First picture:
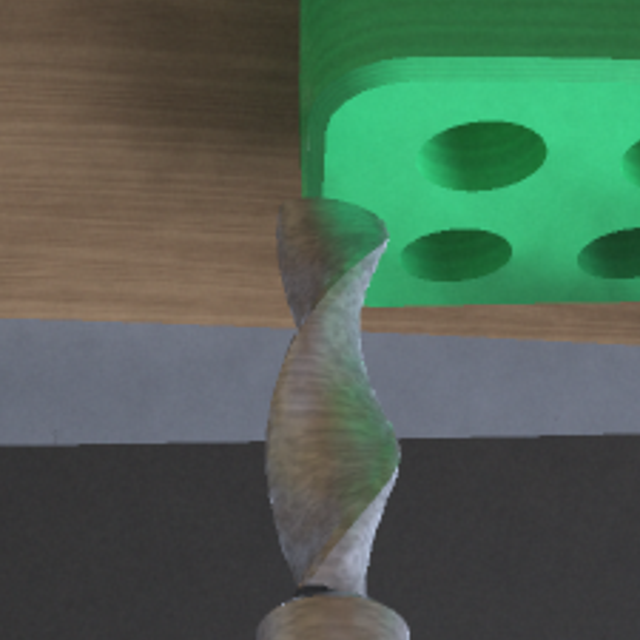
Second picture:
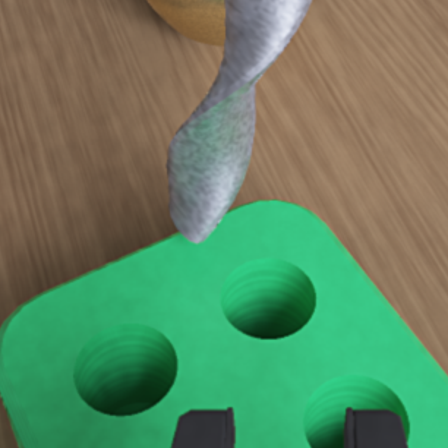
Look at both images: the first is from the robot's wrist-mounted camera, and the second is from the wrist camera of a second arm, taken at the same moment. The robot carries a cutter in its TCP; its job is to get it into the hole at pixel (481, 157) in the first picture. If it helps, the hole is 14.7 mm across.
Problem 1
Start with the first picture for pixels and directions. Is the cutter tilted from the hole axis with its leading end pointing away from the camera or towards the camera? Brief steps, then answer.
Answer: If it were straight, the cutter would be seen about 60° from end-on
It's seen about 39° from end-on
Its tail end leans 60 - 39 = 21° towards the camera, so its leading end points away from the camera
Answer: away

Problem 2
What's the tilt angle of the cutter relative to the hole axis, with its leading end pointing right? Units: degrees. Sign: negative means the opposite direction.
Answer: 0

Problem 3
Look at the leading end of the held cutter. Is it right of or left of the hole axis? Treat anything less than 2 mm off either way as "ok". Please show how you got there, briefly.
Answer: Leading end at (332, 218), hole at (481, 157)
Gap along the axis ≈ 4.7 mm
Pushed straight in, it lands at (330, 183)
Its miss has a component of 152.8 px left
Scale that way ≈ 8.91 px/mm
Offset = 152.8 / 8.91 = 17.1 mm
Answer: left

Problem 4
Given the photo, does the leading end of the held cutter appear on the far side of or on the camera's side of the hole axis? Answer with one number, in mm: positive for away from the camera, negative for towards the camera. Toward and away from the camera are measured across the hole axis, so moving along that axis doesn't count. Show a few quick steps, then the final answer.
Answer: The first picture: leading end at (332, 218), hole at (481, 157)
The second picture: leading end at (187, 216), hole at (268, 297)
Let g be the gap along the axis, d the offset away from the first picture's camera, and s the offset to the right in the first picture
s ≈ -17.1 mm
In the first picture it looks 4.8 mm out along the axis: 0.85 g + 0.53 d + 0.04 s = 4.8
In the second picture it looks 11.9 mm out along the axis: 0.56 g - 0.54 d - 0.63 s = 11.9
Solving: g = 4.7 mm, d = 2.8 mm
Answer: 2.8

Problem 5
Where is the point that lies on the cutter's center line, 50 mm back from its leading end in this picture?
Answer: (332, 598)

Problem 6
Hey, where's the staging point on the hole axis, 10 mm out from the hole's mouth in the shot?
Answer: (491, 236)

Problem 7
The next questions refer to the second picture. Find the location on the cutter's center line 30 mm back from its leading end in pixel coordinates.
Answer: (244, 55)

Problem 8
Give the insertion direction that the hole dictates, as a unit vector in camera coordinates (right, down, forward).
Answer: [-0.04, 0.71, 0.70]

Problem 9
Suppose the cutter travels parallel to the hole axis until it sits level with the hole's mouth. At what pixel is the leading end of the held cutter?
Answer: (188, 235)
